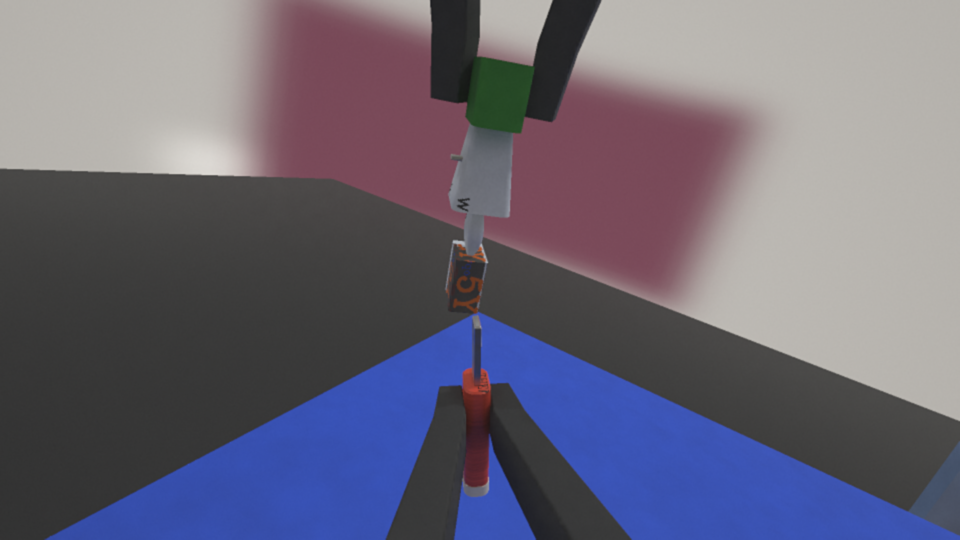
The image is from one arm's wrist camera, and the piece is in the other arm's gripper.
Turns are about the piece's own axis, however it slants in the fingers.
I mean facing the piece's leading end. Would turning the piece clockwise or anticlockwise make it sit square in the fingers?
anticlockwise
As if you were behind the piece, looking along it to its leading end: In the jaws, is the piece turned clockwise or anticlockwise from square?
anticlockwise
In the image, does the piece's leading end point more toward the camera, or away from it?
away
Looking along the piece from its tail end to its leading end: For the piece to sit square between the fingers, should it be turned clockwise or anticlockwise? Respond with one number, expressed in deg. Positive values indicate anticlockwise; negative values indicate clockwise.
-21
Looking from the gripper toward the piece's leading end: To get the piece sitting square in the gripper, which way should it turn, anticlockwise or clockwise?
clockwise
